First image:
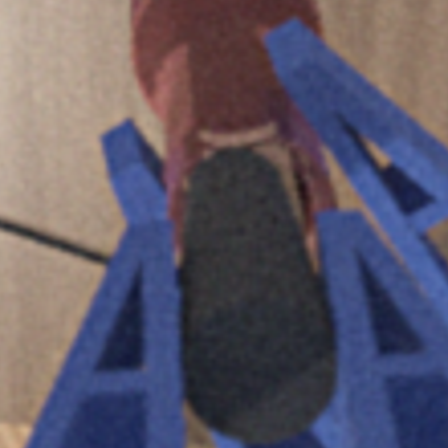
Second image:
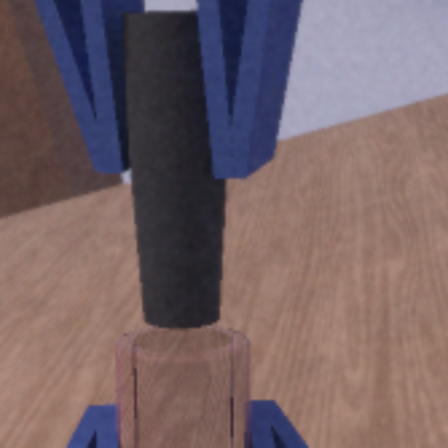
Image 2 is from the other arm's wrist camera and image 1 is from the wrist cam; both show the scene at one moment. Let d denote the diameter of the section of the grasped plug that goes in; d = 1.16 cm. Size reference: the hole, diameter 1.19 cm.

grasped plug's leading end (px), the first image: (235, 193)
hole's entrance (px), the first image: (252, 215)
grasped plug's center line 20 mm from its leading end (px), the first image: (247, 281)
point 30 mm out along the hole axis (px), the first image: (273, 357)
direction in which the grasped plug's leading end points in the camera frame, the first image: [-0.01, -0.32, 0.95]
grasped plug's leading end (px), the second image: (181, 319)
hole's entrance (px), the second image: (182, 339)
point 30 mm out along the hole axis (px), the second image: (177, 87)
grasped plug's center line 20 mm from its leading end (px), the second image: (178, 156)
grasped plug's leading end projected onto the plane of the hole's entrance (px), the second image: (182, 332)
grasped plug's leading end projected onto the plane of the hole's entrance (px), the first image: (235, 187)
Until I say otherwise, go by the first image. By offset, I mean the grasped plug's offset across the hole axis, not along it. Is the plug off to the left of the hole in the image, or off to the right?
It's off to the left.
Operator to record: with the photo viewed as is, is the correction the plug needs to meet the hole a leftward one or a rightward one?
Rightward
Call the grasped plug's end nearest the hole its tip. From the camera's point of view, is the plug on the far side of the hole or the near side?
The near side
